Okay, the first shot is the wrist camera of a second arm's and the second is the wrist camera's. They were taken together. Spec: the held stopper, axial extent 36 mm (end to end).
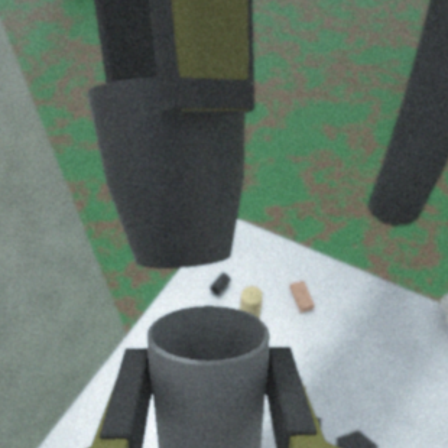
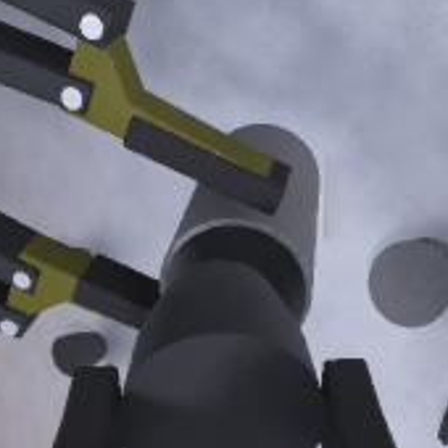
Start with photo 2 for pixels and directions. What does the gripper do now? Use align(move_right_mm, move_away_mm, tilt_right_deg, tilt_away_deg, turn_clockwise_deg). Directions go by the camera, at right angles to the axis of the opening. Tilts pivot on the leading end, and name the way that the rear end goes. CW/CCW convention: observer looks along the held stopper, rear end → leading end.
align(2.0, 6.5, -8, 2, 0)

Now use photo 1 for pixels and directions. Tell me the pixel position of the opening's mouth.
[208, 330]

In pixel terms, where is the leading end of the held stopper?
[184, 258]

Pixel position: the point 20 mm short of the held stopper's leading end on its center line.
[175, 171]

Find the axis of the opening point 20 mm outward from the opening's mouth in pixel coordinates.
[208, 263]

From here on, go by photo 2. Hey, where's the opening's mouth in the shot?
[234, 292]

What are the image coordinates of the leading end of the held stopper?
[219, 314]

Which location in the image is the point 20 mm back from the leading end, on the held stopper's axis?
[221, 369]

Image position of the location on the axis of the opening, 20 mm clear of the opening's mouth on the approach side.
[223, 337]

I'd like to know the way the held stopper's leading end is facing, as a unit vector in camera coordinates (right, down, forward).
[-0.03, -0.58, 0.81]

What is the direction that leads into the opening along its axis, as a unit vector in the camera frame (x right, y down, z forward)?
[0.11, -0.58, 0.81]

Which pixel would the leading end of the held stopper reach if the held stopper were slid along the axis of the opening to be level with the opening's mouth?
[232, 265]

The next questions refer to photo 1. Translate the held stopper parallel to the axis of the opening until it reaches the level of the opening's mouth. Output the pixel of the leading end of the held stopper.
[187, 335]
